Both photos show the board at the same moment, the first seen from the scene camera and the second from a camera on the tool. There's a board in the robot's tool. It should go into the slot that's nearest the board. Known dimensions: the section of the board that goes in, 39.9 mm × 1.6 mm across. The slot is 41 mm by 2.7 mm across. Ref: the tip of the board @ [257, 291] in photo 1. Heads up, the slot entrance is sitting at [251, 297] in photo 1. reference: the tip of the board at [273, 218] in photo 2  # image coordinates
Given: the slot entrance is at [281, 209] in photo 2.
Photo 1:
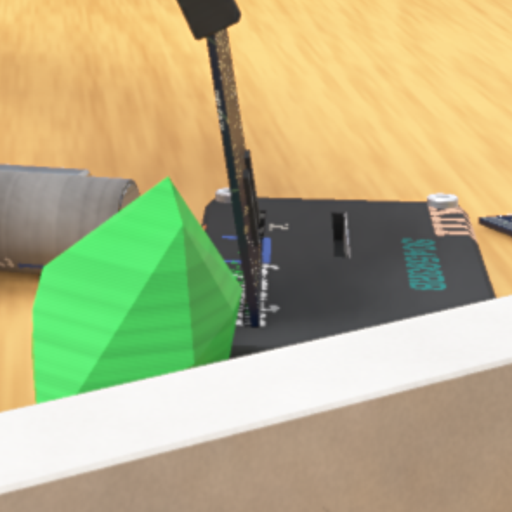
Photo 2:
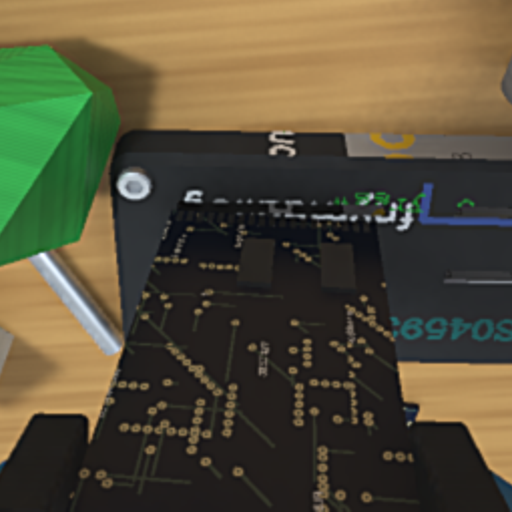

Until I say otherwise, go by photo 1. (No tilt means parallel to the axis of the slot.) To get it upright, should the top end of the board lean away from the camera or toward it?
away
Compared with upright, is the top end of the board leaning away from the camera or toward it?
toward
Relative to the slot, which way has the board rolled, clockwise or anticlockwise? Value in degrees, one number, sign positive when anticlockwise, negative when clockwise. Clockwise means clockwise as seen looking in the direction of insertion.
0
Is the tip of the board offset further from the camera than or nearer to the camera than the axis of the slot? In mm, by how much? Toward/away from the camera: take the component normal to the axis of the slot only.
2 mm nearer
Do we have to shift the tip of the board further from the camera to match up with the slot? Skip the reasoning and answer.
yes
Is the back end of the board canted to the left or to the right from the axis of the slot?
left
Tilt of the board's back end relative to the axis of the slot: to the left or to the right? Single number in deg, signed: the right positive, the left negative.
-10
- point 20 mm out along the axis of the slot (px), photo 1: [254, 190]
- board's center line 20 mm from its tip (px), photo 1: [241, 186]
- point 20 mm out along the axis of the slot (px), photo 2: [284, 286]
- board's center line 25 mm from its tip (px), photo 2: [265, 300]
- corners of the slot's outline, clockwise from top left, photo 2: [177, 202], [386, 206], [385, 217], [178, 212]
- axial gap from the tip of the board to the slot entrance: 2 mm
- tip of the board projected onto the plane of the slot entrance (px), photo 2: [272, 213]
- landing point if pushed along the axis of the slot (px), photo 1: [257, 300]
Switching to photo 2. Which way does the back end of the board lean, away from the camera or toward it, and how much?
Toward the camera, 10 degrees.
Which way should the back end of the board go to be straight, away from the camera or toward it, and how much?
Away from the camera, 10 degrees.
